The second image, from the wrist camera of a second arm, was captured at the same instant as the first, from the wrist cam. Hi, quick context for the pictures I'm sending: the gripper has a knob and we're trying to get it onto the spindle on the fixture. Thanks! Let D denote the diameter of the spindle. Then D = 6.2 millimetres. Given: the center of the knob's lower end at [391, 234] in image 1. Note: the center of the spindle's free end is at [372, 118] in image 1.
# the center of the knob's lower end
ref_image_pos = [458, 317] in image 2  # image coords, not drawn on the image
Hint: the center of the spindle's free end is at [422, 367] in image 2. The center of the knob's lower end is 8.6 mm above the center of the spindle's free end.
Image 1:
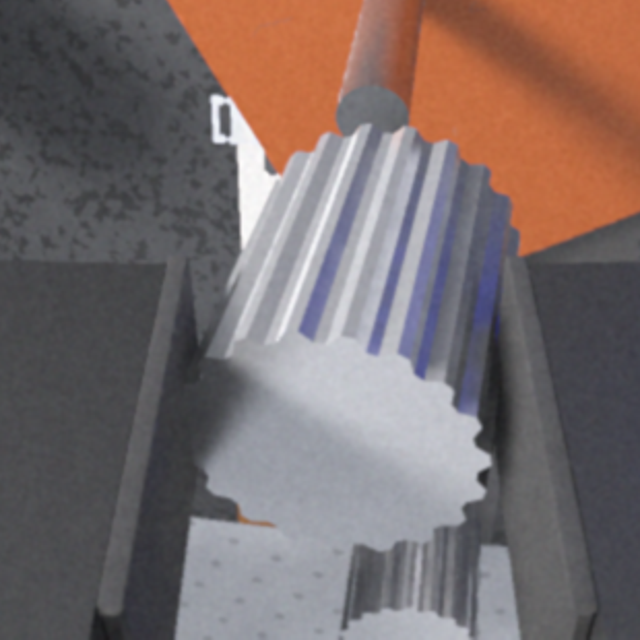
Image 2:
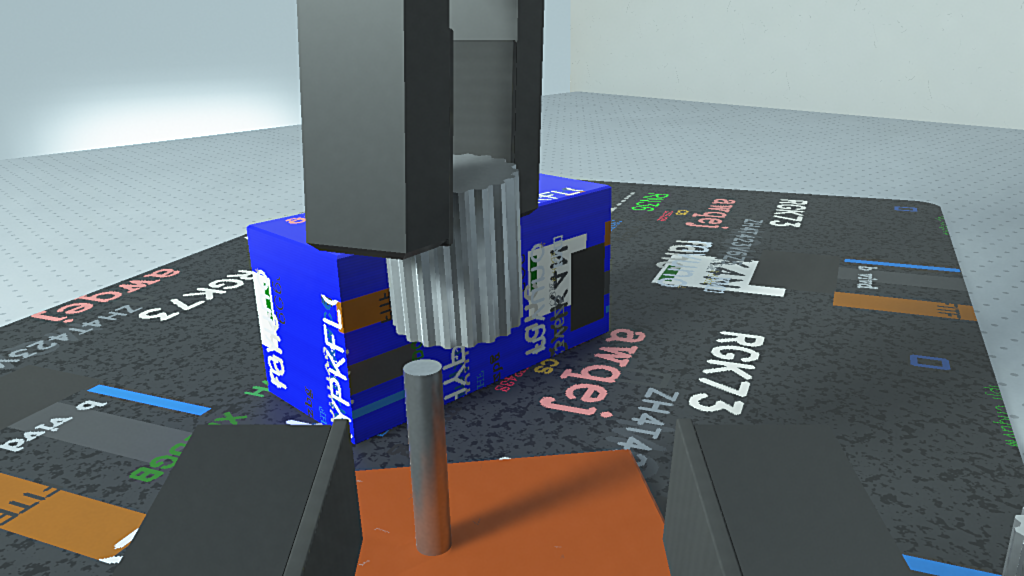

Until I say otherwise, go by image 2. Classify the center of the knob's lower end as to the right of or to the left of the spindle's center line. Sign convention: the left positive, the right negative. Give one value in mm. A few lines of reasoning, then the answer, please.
Leading end at [458, 317], spindle at [422, 367]
Gap along the axis ≈ 8.6 mm
Pushed straight on, it lands at [460, 366]
Its miss has a component of 38.2 px to the right
Scale that way ≈ 6.19 px/mm
Offset = 38.2 / 6.19 = 6.2 mm
=> -6.2

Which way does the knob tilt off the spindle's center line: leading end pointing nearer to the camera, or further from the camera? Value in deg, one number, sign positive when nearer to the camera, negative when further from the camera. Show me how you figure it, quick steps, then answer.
If it were straight, the knob would be seen about 69° from end-on
It's seen about 64° from end-on
Its rear end leans 69 - 64 = 5° nearer to the camera, so its leading end points further from the camera
=> -5

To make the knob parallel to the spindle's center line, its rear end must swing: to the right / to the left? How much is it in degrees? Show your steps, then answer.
Leading end at [458, 317]
10 mm back along its center line: [454, 259]
If it were straight, that would be at [455, 257]
The difference has a component of 1.4 px to the left
At about 6.5 px/mm, that's 1.4 / 6.5 = 0.2 mm
Its rear end leans asin(0.2 / 10) = 1° that way, so its leading end points to the right
=> 1° right
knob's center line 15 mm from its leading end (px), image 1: [355, 360]
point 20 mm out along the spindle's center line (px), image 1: [345, 260]
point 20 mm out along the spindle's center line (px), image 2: [414, 249]
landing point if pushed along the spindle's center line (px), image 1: [399, 177]

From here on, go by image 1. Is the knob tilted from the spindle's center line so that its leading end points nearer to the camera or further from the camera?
nearer

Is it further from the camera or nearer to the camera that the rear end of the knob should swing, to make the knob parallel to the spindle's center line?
nearer

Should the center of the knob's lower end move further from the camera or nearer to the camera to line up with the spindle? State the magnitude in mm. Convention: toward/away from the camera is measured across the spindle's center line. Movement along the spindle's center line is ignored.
5.4 mm nearer

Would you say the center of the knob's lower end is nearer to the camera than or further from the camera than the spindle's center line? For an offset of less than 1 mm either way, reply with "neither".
further
